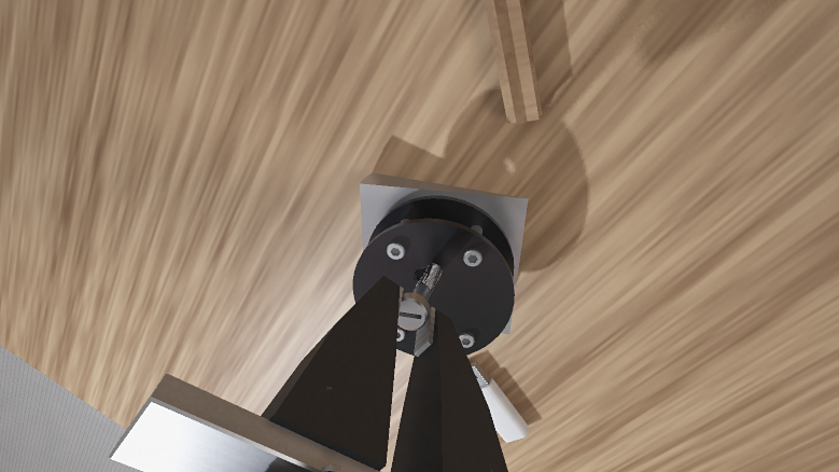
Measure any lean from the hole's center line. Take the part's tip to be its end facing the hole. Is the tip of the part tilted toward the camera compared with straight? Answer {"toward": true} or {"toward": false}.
{"toward": false}

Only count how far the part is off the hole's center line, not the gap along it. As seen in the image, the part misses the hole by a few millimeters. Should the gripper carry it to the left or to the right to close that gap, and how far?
To the left, 2.5 mm

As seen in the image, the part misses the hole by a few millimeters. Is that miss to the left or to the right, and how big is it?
To the right, 2.5 mm

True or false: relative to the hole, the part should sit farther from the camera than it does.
True

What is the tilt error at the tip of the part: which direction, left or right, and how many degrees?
Right, 7°
